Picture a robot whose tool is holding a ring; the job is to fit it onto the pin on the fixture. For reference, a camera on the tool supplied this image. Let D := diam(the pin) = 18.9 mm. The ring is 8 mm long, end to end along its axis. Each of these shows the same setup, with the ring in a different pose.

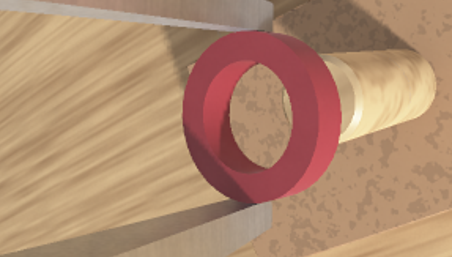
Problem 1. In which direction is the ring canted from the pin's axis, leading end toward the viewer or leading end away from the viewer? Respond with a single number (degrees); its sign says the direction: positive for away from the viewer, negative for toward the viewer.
-2
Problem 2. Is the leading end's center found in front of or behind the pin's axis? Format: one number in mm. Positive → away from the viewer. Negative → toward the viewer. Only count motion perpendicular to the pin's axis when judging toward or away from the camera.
2.7
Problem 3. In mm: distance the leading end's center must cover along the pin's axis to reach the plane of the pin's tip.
14.4 mm

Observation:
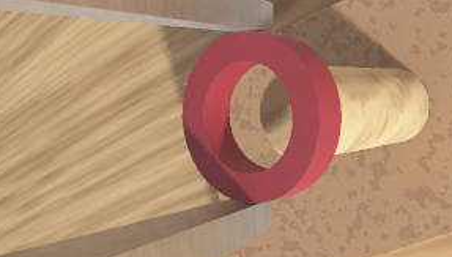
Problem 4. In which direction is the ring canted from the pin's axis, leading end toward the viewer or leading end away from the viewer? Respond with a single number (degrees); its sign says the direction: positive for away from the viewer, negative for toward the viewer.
0
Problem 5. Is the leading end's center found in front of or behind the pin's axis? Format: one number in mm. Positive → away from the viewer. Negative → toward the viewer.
0.0
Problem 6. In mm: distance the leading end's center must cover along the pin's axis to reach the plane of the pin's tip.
8.1 mm

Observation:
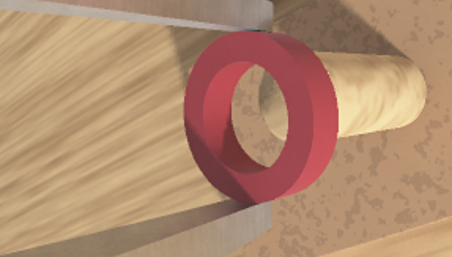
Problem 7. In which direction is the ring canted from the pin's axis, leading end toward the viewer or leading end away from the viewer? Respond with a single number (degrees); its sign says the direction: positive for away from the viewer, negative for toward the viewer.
-3
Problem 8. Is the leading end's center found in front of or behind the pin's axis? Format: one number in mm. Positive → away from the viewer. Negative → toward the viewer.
-2.4
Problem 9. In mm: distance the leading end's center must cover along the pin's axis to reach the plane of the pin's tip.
10.8 mm

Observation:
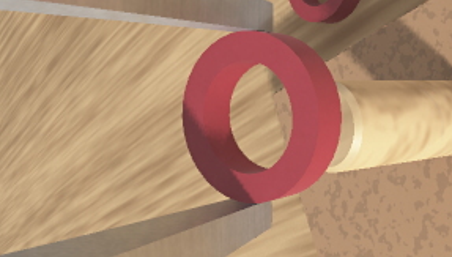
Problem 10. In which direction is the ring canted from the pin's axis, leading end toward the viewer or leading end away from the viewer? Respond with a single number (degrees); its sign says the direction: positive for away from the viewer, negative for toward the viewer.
15
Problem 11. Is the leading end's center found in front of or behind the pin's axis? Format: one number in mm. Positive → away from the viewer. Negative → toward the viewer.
-1.2
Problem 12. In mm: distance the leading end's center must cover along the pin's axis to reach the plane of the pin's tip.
14.9 mm

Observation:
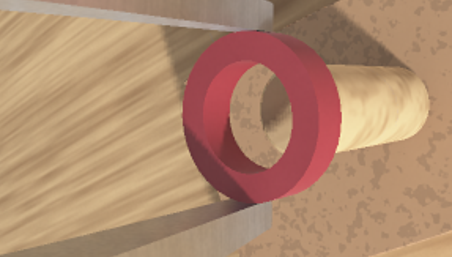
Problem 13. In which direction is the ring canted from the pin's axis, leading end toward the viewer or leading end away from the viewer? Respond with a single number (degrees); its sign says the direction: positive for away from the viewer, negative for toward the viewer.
0
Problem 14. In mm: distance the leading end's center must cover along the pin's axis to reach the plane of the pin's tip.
8.2 mm
